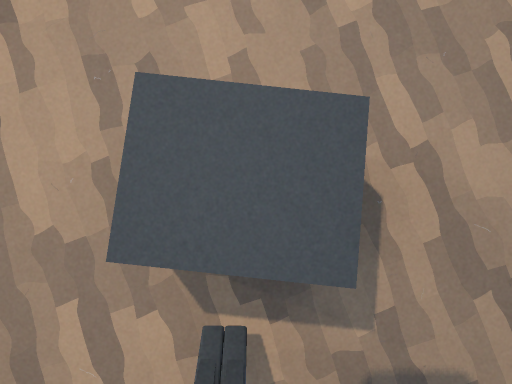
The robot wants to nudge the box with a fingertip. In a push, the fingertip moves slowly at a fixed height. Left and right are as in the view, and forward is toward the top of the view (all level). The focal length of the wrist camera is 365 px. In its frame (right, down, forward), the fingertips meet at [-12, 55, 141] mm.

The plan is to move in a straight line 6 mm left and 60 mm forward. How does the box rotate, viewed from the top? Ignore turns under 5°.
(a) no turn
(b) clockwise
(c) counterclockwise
b
